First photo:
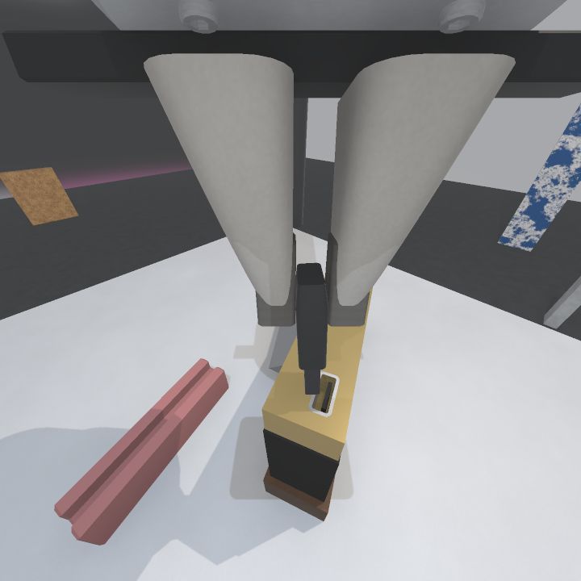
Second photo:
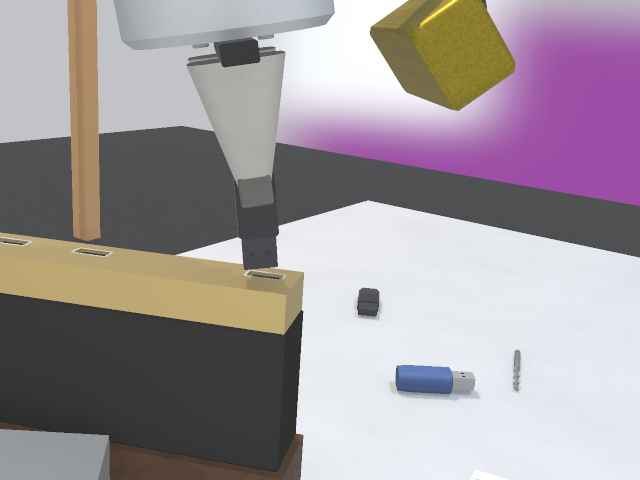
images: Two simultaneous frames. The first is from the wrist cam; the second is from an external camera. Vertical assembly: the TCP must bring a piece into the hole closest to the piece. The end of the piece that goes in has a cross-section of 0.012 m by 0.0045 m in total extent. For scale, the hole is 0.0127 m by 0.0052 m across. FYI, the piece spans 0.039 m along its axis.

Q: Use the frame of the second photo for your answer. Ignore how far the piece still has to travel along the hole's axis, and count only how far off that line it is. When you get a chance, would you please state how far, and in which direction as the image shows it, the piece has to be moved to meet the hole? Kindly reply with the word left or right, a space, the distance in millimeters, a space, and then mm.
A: right 1.8 mm

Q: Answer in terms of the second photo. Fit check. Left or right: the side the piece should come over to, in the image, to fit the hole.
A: Right

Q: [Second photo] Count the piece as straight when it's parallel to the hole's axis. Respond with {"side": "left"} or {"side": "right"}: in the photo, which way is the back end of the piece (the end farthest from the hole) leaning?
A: {"side": "left"}

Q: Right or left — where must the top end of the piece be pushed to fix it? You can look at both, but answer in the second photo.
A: It must be pushed to the right.

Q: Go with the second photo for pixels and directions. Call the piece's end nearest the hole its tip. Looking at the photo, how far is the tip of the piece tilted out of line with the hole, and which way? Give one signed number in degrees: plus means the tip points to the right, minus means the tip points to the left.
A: 6°

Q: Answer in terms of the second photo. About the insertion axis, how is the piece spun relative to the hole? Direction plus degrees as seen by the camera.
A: CCW 21°

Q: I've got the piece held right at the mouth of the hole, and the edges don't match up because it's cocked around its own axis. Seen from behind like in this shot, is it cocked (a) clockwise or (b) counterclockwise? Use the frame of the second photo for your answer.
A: b

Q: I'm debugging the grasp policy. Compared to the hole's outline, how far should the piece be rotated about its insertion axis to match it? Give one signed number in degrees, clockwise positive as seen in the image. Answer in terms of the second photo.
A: 21°

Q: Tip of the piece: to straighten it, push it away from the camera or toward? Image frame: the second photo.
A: Toward

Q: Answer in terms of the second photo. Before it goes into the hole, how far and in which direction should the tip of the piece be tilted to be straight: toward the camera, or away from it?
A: 4° toward the camera

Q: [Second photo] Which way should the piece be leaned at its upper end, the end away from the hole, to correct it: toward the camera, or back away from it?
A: Back away from it

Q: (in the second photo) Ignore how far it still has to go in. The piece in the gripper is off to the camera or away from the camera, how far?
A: To the camera, 4.8 mm.
